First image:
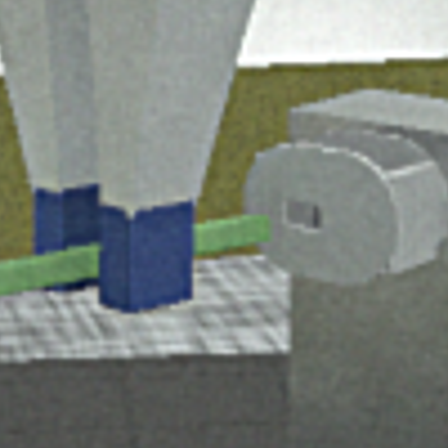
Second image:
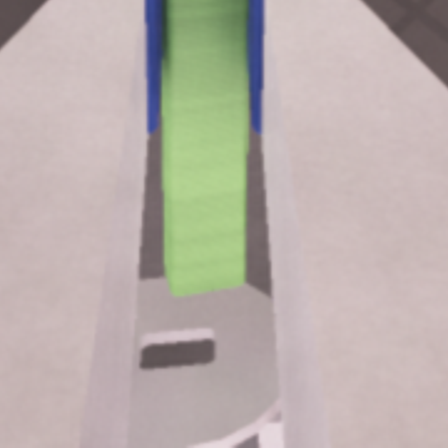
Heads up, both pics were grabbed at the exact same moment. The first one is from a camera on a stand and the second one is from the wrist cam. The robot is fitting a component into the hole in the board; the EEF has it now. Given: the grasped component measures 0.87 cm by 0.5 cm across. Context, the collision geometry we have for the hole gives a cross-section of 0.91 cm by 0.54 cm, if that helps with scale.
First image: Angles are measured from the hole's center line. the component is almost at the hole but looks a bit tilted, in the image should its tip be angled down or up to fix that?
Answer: its tip should be angled up.
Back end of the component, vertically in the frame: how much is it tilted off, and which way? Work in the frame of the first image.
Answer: 4°, up
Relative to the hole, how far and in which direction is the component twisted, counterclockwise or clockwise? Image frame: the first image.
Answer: It's twisted 13° counterclockwise.
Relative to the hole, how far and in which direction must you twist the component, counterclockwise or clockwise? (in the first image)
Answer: Twist it 13° clockwise.
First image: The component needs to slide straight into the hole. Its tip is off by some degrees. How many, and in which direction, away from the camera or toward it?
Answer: 5 degrees, toward the camera.
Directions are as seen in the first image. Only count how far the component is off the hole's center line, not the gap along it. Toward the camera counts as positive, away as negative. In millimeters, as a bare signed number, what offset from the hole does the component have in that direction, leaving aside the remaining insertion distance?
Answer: -4.5
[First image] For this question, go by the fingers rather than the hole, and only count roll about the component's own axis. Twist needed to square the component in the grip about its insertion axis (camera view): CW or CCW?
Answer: CW
